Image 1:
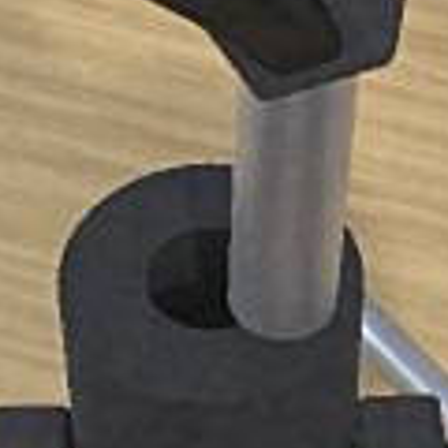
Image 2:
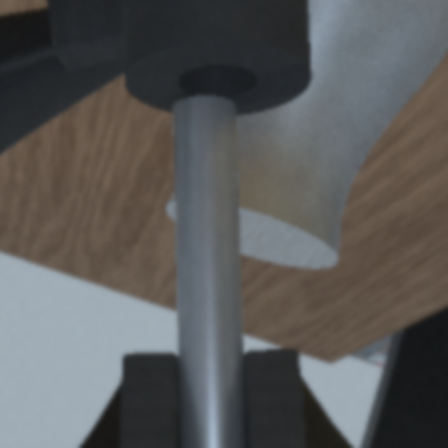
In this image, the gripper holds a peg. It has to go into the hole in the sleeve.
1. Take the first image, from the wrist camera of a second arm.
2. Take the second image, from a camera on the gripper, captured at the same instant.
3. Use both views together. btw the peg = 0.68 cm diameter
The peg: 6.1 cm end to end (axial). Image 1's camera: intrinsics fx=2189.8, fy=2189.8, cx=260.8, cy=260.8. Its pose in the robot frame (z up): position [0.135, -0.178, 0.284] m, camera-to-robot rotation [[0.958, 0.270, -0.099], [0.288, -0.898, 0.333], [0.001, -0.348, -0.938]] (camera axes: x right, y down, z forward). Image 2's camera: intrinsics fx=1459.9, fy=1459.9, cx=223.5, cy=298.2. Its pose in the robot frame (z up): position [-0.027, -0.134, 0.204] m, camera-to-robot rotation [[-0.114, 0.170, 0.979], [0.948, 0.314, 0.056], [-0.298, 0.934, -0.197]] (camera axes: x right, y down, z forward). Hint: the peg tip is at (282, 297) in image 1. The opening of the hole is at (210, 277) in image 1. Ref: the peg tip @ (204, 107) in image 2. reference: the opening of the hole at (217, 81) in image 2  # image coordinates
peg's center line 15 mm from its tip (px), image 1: (294, 135)
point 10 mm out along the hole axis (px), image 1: (208, 173)
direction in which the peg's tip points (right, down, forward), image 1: [-0.04, 0.63, 0.78]
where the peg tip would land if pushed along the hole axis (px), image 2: (204, 99)
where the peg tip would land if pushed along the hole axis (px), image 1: (282, 305)
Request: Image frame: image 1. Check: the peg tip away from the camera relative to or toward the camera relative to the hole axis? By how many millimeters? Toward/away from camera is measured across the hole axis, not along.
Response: toward, 2.3 mm
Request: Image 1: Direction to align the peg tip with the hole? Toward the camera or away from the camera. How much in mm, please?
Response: away, 2.3 mm
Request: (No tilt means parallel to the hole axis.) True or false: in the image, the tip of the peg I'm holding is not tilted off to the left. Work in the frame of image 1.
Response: False
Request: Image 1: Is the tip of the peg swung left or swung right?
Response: It's swung left.
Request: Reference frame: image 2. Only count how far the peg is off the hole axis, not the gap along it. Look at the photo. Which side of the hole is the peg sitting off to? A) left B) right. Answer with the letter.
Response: A
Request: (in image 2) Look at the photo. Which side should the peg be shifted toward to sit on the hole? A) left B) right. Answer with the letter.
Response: B
